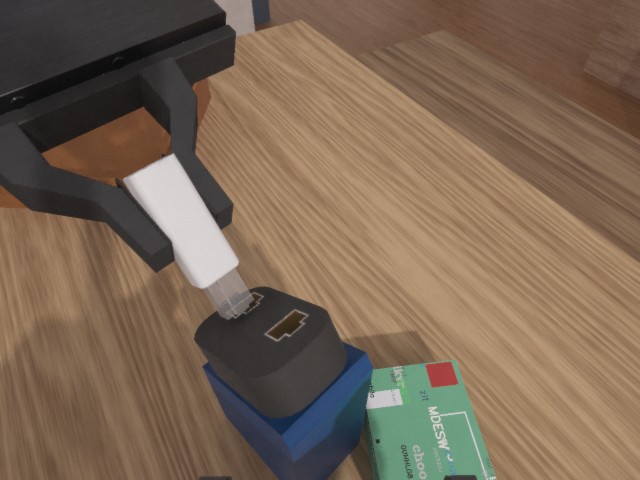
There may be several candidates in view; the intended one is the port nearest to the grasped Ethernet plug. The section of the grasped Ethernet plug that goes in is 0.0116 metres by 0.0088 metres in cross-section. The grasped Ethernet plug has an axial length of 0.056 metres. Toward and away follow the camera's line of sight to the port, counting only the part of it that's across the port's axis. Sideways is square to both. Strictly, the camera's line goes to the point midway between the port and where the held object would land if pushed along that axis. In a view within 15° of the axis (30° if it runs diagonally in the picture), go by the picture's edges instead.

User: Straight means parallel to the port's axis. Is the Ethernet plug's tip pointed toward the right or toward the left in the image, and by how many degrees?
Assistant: Toward the right, 2°

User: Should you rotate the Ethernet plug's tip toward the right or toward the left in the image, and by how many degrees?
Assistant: Toward the left, 2°

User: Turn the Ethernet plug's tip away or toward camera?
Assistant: away

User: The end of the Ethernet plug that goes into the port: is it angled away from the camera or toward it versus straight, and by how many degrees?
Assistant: Toward the camera, 3°

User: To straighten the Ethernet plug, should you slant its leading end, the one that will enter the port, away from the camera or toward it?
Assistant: away

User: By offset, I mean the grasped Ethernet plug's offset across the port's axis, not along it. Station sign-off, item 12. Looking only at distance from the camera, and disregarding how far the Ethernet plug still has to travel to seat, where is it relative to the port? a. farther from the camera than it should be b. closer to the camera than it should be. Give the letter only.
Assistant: b

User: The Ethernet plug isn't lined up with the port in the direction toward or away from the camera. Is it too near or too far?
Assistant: Too near

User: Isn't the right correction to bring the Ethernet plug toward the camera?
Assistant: No

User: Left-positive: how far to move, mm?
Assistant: -2.8 mm

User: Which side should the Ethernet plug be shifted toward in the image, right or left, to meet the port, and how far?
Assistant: Right, 2.8 mm

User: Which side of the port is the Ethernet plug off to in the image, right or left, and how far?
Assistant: Left, 2.8 mm
